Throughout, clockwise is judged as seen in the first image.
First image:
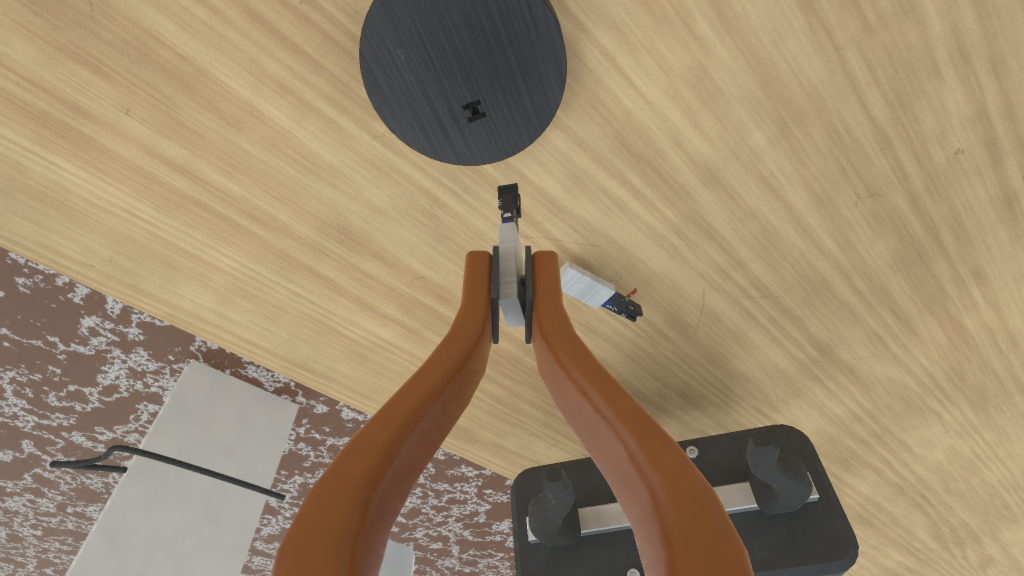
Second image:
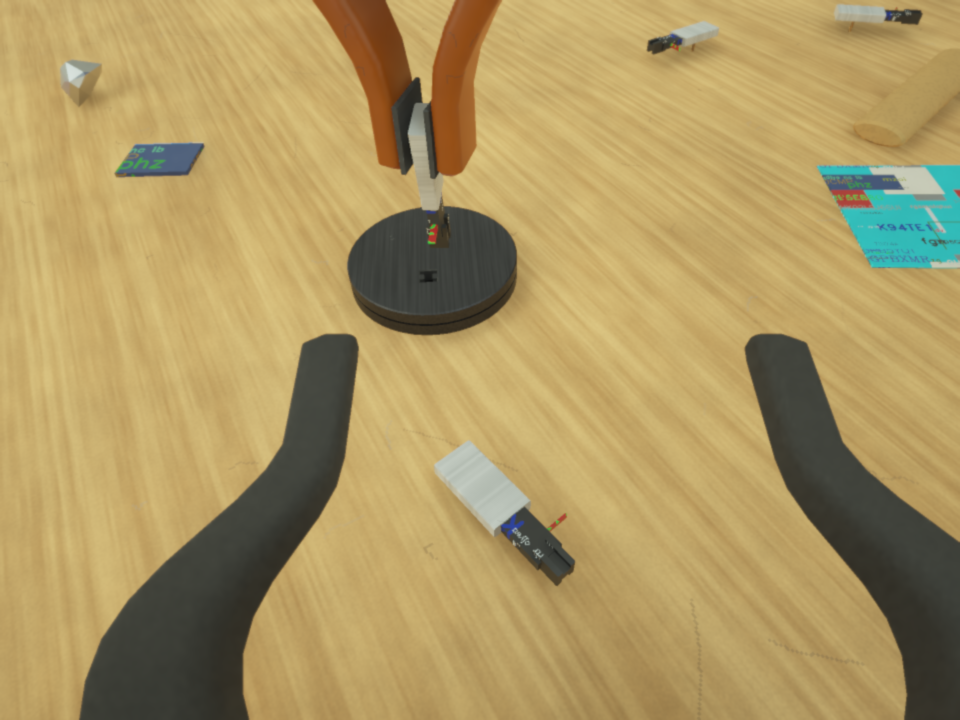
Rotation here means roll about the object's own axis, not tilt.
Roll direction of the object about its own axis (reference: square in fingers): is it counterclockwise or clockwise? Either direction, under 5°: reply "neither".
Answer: counterclockwise

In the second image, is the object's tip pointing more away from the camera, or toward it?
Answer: away

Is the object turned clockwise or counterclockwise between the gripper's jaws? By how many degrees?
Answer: 11° counterclockwise
